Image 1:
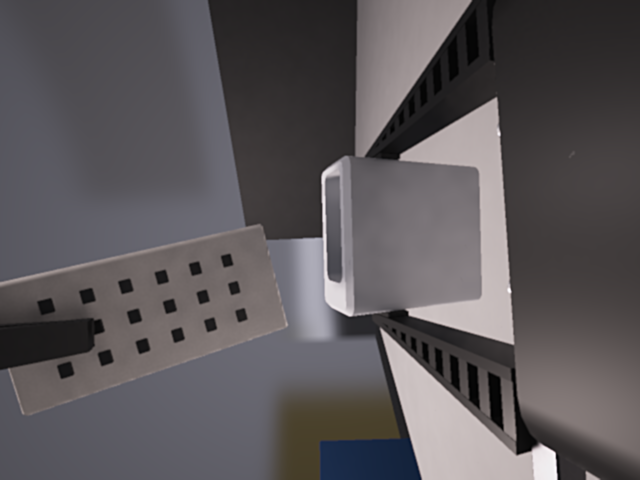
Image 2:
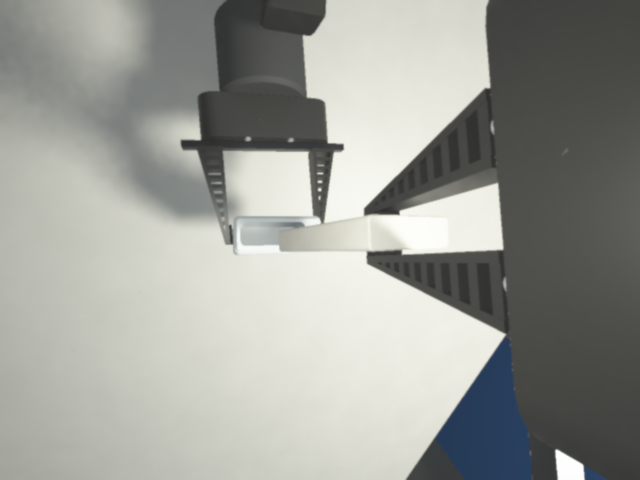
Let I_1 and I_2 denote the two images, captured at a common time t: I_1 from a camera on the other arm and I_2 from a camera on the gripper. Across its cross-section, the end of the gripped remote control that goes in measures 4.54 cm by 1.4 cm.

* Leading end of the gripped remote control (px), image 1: (272, 274)
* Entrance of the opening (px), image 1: (332, 227)
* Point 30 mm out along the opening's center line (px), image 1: (265, 227)
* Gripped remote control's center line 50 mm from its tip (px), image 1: (148, 309)
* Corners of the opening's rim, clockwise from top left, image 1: (324, 176), (339, 166), (342, 284), (326, 279)
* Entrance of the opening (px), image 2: (273, 233)
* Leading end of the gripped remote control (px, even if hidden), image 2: (309, 240)
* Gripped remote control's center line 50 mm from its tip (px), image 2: (352, 237)
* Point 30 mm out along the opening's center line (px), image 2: (280, 229)
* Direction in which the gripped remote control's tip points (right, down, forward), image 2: [-0.49, 0.02, 0.87]
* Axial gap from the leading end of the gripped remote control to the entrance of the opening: 26.2 mm
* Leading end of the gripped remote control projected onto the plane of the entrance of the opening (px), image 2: (300, 243)
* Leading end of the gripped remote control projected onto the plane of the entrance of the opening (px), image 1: (327, 271)
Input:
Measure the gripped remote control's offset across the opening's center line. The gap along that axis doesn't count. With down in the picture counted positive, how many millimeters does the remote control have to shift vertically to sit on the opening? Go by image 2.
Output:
-6.6 mm
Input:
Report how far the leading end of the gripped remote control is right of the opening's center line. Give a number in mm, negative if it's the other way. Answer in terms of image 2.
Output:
20.7
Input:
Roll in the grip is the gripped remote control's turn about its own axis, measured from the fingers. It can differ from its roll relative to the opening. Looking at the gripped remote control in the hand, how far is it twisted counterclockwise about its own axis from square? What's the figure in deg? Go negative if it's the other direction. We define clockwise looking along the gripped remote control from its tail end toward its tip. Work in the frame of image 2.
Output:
0
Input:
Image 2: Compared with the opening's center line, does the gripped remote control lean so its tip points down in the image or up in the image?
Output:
Up
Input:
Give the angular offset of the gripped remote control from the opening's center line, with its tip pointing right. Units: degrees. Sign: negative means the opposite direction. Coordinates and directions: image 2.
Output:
-13
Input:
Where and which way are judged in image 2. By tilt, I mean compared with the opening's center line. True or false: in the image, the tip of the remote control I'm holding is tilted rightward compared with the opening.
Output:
False
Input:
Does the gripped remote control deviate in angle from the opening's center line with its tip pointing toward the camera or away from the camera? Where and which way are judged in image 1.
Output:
Toward
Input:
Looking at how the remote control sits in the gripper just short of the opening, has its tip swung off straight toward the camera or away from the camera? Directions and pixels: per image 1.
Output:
Its tip has swung 2° toward the camera.
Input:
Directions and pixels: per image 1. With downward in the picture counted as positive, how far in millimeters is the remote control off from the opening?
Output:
+20.3 mm
